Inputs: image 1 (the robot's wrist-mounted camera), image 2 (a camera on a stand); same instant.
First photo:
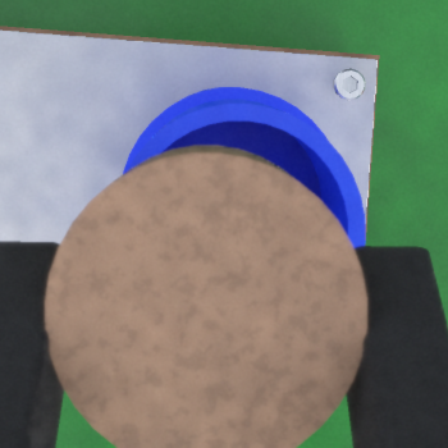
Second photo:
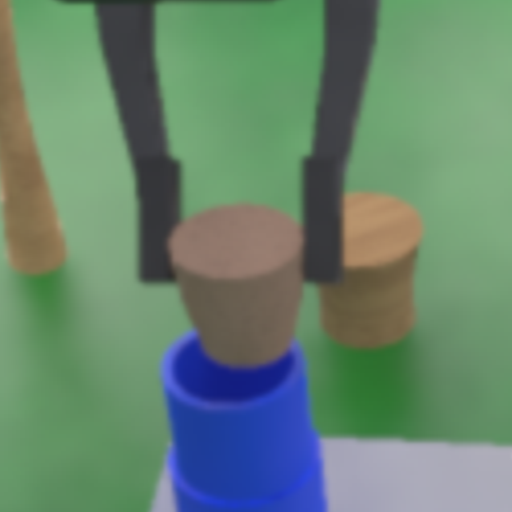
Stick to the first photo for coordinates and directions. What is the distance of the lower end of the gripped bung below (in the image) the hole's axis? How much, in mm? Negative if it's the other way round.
0.7
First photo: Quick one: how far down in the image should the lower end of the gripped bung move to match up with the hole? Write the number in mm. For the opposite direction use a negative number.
-0.7
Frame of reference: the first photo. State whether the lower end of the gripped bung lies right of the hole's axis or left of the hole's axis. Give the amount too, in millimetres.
left, 4.4 mm
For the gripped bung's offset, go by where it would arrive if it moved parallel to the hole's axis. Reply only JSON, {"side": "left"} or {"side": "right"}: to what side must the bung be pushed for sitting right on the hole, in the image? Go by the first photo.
{"side": "right"}
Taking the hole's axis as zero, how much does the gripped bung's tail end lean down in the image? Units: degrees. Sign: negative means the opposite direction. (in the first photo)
2
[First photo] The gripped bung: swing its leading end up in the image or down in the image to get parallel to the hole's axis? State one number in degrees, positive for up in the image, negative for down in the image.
-2
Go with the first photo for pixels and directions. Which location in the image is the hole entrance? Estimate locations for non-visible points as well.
(238, 230)
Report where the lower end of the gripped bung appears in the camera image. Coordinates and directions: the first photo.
(207, 245)
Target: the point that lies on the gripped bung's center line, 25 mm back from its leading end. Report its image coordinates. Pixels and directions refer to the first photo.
(206, 301)
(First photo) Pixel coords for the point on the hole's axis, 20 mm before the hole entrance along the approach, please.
(244, 259)
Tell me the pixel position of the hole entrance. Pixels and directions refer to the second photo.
(232, 363)
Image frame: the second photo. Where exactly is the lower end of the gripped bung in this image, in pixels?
(247, 339)
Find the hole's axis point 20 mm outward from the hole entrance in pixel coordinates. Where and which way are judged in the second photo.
(224, 300)
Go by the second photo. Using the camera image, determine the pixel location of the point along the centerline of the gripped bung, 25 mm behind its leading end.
(238, 255)
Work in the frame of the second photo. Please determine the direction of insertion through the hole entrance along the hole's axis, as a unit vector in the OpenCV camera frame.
[0.00, 0.71, 0.70]
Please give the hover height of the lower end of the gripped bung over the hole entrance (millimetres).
7.3 mm
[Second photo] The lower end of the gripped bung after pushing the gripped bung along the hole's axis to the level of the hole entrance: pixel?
(250, 361)
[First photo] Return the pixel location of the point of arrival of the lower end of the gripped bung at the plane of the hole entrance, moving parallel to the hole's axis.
(207, 235)
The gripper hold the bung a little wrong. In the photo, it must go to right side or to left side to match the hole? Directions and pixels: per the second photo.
Left side
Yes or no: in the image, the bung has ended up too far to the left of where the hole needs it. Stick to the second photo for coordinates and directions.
No
